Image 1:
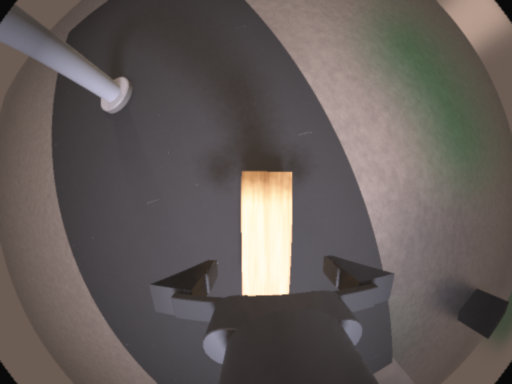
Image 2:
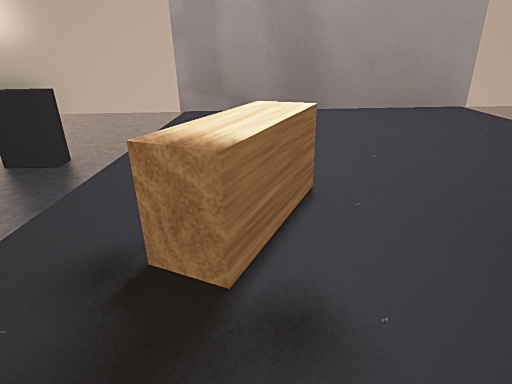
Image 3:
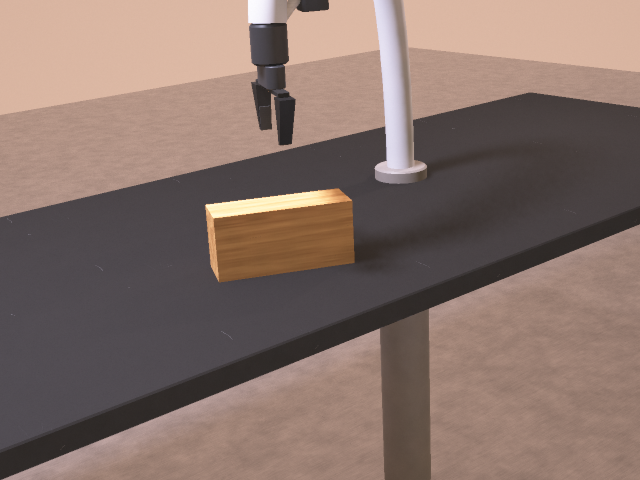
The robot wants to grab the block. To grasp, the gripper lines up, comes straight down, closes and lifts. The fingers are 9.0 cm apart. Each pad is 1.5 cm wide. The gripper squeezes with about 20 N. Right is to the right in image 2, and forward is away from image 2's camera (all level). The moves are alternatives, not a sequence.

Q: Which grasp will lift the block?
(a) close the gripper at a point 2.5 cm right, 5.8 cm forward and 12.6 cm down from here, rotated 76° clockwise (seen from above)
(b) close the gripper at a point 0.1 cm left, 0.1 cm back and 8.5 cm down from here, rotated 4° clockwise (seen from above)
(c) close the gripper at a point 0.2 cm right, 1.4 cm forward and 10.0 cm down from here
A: (c)

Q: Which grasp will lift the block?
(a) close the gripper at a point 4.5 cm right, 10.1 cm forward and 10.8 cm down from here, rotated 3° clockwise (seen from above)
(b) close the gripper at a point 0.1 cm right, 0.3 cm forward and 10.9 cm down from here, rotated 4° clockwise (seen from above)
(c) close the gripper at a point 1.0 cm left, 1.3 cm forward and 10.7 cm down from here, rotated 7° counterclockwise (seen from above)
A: (b)

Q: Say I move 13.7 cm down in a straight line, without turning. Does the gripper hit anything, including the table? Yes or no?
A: No

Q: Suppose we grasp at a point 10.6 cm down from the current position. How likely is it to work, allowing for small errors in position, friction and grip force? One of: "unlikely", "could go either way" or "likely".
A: likely

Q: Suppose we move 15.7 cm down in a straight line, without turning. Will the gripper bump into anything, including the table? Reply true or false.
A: true

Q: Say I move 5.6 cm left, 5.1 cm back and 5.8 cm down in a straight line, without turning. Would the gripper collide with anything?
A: No
